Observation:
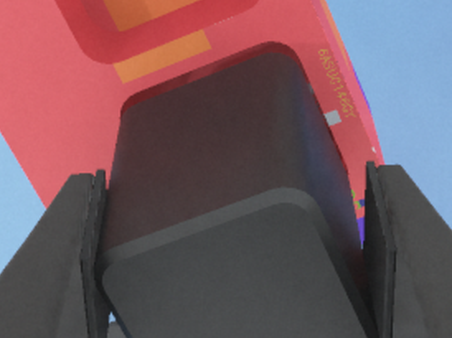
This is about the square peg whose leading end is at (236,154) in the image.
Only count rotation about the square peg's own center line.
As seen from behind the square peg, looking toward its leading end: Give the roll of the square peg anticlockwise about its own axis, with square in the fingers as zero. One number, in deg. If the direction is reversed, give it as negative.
22
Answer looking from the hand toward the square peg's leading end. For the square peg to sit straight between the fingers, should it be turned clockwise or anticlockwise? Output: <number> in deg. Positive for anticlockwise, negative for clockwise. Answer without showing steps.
-22
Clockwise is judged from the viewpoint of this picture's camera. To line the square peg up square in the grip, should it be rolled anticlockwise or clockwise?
Clockwise
